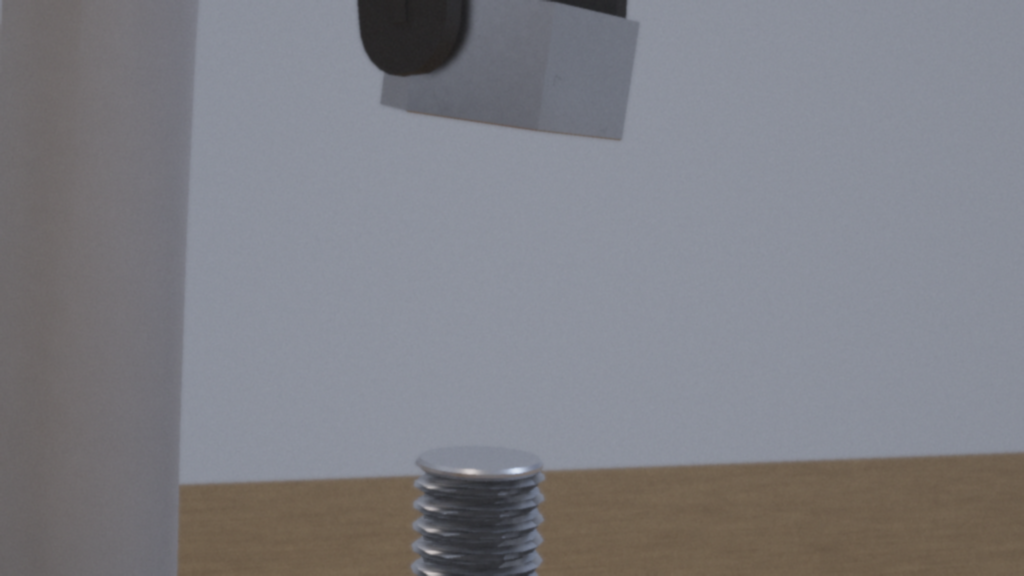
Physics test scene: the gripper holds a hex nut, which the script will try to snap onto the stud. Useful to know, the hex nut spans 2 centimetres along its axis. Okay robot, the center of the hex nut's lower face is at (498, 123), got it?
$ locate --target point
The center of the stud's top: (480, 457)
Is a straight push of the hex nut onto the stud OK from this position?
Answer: No. Tilt the hex nut's top 6° left and 5° to the far side, pivoting on its leading end. Move the hex nut 1 mm left and 1 mm to the far side. Then slide it straight on.
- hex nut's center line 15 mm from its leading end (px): (510, 37)
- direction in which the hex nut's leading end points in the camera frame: [-0.14, 0.98, 0.15]
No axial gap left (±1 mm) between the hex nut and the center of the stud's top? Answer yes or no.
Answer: no
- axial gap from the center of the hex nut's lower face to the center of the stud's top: 60 mm
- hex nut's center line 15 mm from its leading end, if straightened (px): (501, 37)
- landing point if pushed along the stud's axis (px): (486, 458)
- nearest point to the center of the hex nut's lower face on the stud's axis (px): (491, 123)
